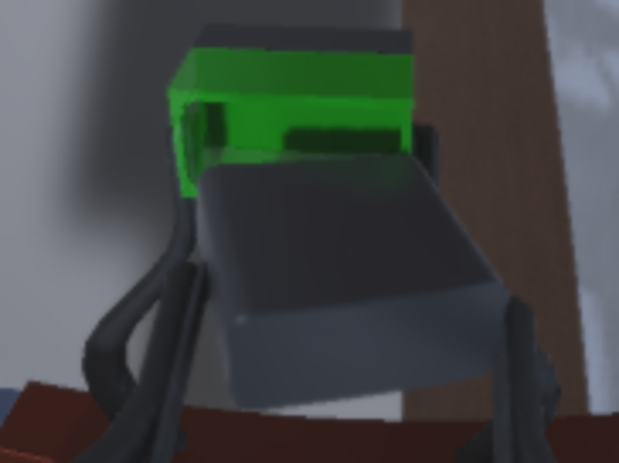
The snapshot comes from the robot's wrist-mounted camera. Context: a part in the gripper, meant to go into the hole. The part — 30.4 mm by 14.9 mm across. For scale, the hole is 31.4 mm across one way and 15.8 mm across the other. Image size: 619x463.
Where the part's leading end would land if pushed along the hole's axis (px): (315, 174)
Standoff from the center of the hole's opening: 8 mm
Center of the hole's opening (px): (290, 153)
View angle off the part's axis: 36 degrees
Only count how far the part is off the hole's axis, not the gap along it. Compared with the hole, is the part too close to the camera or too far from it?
Too far
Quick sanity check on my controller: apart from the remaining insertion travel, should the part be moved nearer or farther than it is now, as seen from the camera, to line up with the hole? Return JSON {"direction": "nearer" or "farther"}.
{"direction": "nearer"}
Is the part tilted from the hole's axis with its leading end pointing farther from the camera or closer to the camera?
Farther
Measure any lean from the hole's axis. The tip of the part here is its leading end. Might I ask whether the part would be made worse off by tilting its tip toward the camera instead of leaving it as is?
No
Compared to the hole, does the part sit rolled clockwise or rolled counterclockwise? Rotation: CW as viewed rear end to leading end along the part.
Clockwise
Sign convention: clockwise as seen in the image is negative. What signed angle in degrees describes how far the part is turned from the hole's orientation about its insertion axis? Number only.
-6
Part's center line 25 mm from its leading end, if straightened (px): (284, 334)
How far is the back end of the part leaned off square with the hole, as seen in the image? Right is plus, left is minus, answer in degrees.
19°
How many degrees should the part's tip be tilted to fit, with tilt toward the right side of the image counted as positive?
19°
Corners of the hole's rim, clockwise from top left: (177, 99), (402, 108), (401, 202), (189, 191)
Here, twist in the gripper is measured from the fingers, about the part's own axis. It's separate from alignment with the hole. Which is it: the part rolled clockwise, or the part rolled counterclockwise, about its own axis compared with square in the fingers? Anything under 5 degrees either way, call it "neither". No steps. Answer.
neither
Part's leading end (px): (309, 205)
